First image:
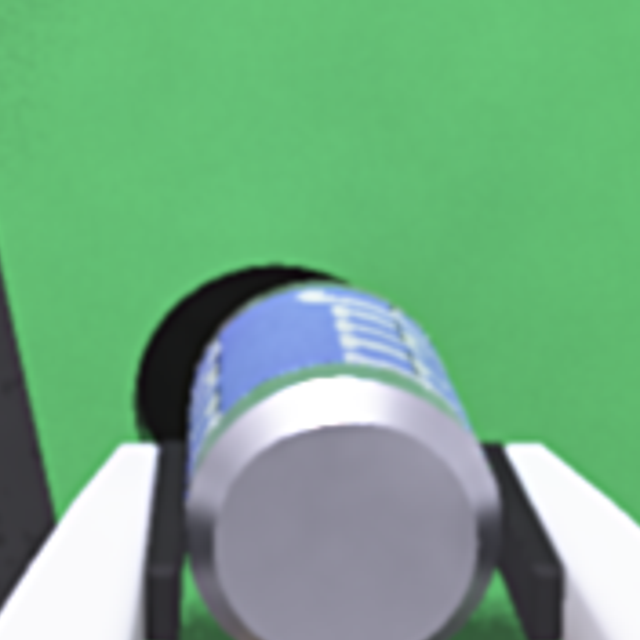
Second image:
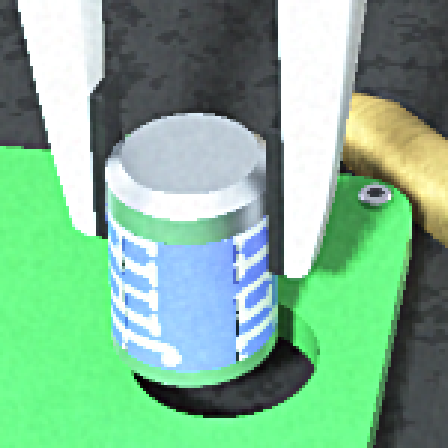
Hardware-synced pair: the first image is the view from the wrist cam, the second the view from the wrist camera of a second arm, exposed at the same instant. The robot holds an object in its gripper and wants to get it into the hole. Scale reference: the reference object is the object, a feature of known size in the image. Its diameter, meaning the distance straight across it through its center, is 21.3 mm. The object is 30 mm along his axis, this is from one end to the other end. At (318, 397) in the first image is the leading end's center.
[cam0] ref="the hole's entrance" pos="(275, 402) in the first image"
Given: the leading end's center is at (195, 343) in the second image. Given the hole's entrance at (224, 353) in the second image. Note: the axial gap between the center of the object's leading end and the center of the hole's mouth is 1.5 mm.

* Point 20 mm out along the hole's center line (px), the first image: (284, 493)
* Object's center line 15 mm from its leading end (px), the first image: (330, 462)
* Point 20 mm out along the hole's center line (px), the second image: (221, 227)
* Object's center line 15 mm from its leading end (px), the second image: (192, 248)
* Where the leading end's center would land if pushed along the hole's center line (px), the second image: (196, 352)
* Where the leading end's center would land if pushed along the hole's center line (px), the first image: (317, 391)

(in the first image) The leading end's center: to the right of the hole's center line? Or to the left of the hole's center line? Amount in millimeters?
3.7 mm right

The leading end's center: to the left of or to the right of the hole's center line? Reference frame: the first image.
Right
